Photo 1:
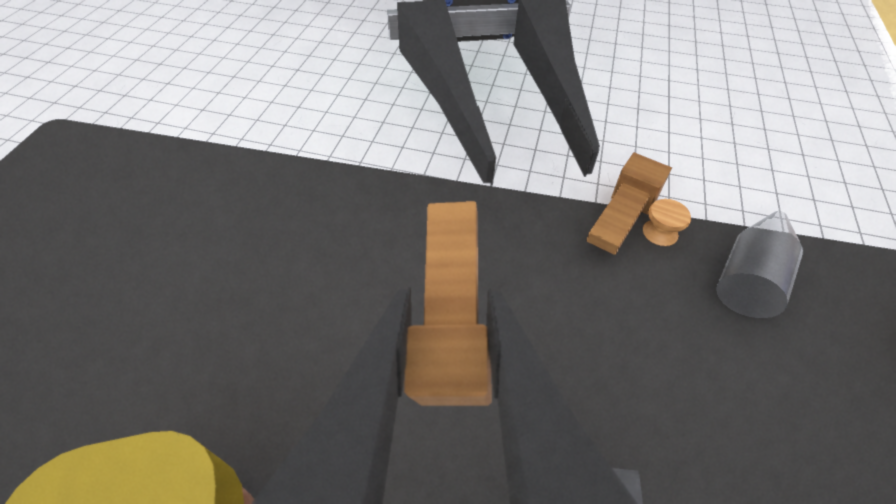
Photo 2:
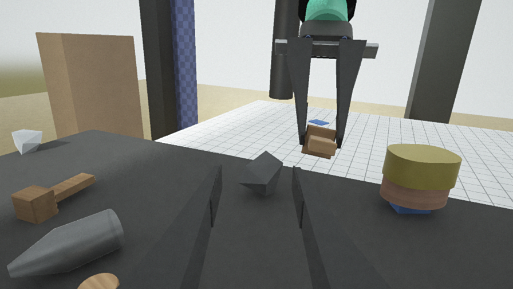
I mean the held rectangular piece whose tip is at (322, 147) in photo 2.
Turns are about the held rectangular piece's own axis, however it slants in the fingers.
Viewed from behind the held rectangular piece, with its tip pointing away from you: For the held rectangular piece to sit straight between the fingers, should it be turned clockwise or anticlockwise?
clockwise
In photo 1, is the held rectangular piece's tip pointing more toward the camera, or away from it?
away
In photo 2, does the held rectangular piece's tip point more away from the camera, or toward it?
toward
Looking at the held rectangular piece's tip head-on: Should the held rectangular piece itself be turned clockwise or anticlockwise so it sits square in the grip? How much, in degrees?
7 degrees anticlockwise
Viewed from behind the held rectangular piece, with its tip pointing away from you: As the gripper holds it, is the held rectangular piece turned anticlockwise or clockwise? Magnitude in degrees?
7 degrees anticlockwise
